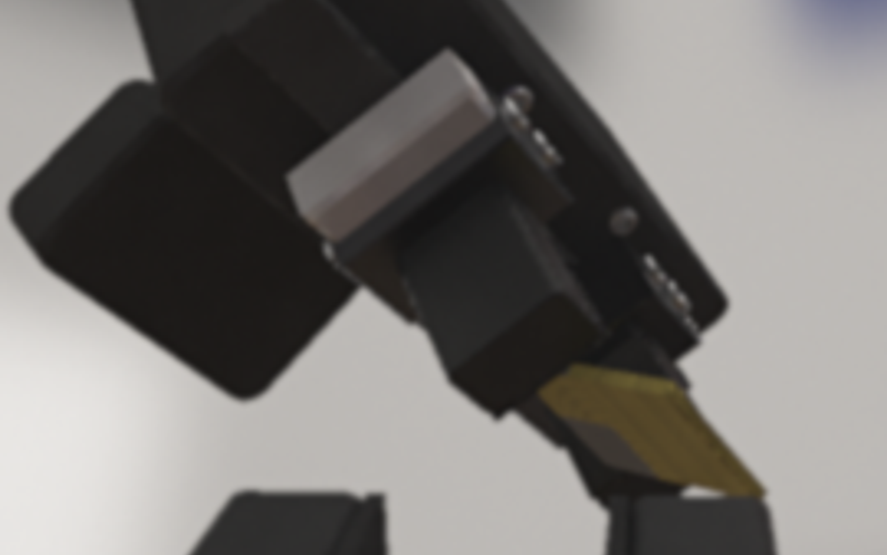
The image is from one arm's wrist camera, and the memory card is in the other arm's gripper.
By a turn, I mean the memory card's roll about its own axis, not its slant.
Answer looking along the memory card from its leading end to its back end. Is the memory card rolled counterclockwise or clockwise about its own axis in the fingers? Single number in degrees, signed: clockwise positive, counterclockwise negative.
8
